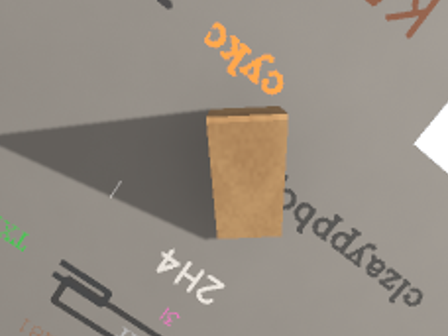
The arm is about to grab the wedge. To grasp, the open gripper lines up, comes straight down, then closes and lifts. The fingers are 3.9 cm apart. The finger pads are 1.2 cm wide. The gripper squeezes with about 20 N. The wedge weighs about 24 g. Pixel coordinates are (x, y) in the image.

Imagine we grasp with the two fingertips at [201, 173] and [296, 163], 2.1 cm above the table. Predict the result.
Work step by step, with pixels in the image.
Way in: clear.
The fingers overlap it by 1.3 cm from their tips.
Width at the pads: 2.9 cm
Once gripped, the pads press on it head-on.
Weight: about 24 g
Center of mass: [247, 160], 0.2 cm horizontally from the middle of where it's gripped
The pads can hold that.
Answer: It's held firmly, and lifts cleanly.
